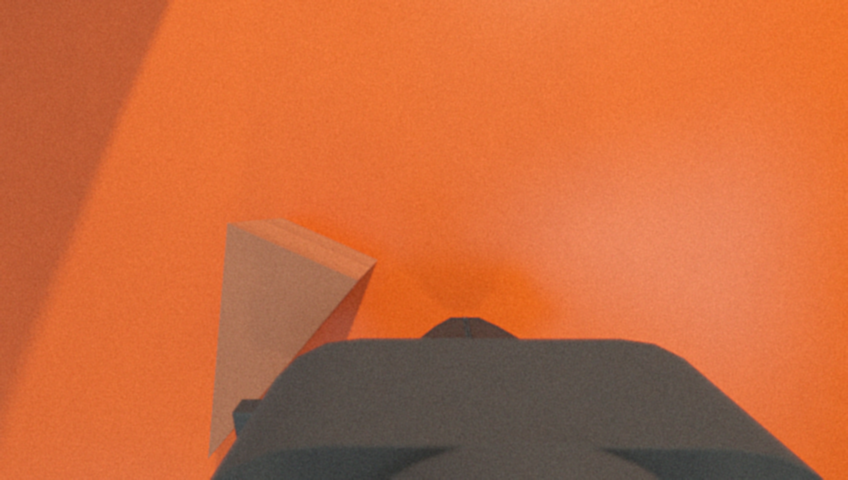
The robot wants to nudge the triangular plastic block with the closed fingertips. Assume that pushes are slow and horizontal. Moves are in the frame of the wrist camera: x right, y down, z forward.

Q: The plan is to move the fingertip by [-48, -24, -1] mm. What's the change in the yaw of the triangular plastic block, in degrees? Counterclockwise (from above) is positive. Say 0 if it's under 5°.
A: 38

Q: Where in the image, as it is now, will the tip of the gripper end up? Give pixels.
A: [342, 262]

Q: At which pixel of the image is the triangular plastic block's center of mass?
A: [289, 305]

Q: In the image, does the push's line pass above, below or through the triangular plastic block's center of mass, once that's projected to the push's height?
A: Above it
